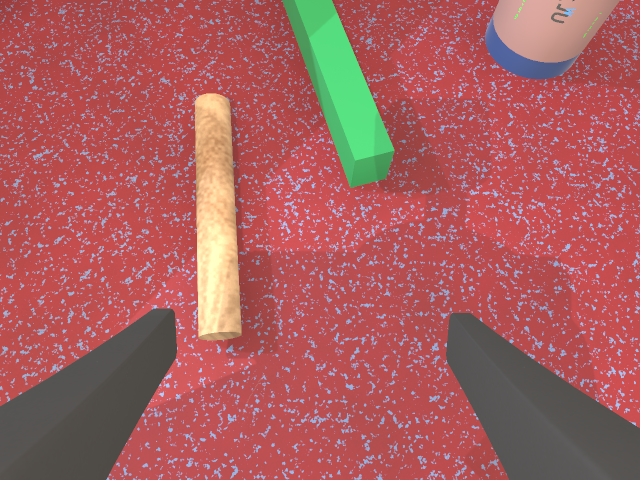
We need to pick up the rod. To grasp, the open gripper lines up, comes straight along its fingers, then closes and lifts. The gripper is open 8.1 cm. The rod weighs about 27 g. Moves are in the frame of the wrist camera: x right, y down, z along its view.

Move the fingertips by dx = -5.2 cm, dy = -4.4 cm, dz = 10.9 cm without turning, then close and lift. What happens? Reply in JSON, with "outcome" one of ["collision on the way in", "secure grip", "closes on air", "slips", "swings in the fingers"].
{"outcome": "secure grip"}

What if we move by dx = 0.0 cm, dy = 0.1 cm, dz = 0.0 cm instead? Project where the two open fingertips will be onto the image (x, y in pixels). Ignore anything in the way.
(176, 334) and (447, 338)

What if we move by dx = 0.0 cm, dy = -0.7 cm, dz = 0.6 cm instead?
(181, 306) and (442, 310)

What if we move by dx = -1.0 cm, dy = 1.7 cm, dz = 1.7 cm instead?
(162, 371) and (403, 374)

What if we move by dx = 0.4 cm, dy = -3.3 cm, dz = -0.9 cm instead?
(179, 221) and (470, 226)

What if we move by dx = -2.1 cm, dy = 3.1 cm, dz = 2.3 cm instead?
(136, 407) and (368, 410)
